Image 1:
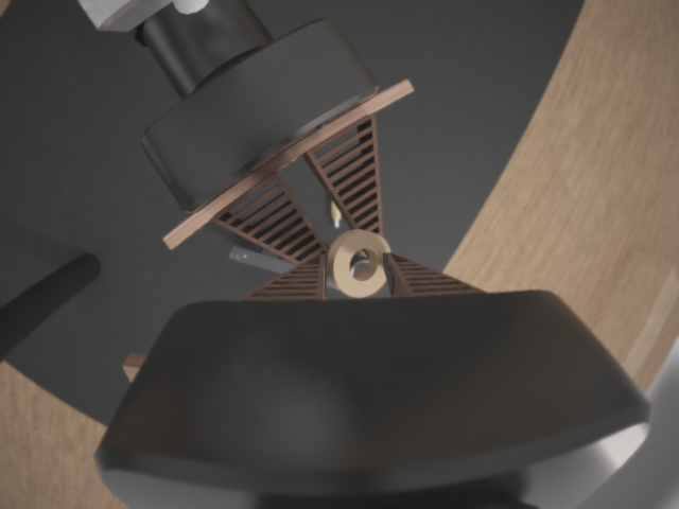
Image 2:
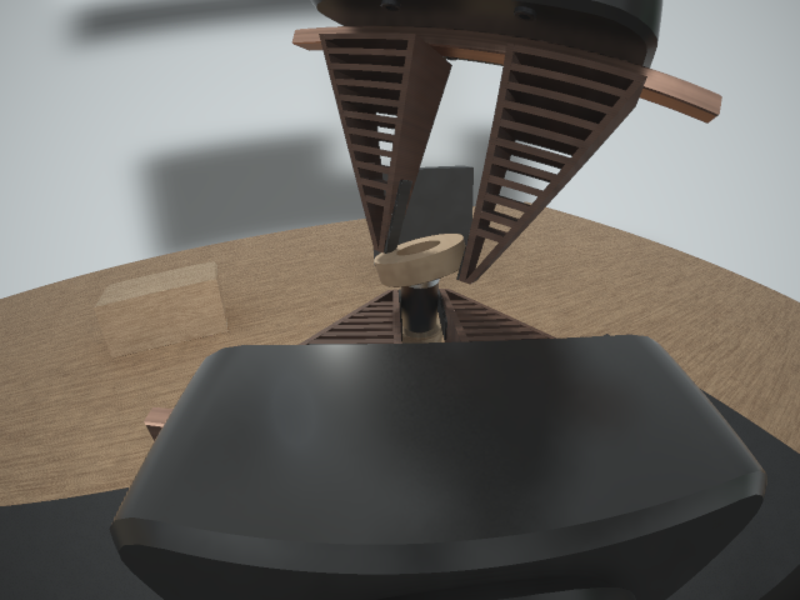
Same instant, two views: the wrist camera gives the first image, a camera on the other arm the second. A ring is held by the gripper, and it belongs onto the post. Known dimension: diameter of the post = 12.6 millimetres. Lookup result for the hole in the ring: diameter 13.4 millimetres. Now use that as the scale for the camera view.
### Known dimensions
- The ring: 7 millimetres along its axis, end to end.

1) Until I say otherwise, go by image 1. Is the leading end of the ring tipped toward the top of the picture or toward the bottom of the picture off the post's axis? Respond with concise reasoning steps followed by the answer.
Leading end at [355, 261]
10 mm back along its center line: [368, 266]
If it were straight, that would be at [359, 266]
The difference has a component of 1.0 px toward the bottom of the picture
At about 2.52 px/mm, that's 1.0 / 2.52 = 0.4 mm
Its back end leans asin(0.4 / 10) = 2° that way, so its leading end points toward the top of the picture
Final answer: up
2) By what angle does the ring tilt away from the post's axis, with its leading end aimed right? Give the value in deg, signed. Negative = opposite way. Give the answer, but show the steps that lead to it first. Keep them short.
Leading end at [355, 261]
10 mm back along its center line: [368, 266]
If it were straight, that would be at [359, 266]
The difference has a component of 8.4 px right
At about 2.52 px/mm, that's 8.4 / 2.52 = 3.3 mm
Its back end leans asin(3.3 / 10) = 19° that way, so its leading end points left
Final answer: -19
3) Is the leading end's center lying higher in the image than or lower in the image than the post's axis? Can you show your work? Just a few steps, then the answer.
Leading end at [355, 261], post at [364, 274]
Gap along the axis ≈ 6.8 mm
Pushed straight on, it lands at [352, 258]
Its miss has a component of 15.9 px toward the top of the picture
Scale that way ≈ 2.23 px/mm
Offset = 15.9 / 2.23 = 7.1 mm
Final answer: higher
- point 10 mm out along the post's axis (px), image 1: [369, 279]
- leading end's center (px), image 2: [424, 269]
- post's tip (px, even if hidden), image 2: [419, 275]
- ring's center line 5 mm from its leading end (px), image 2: [420, 253]
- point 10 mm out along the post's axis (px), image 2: [420, 247]
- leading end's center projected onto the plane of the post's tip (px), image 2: [423, 289]
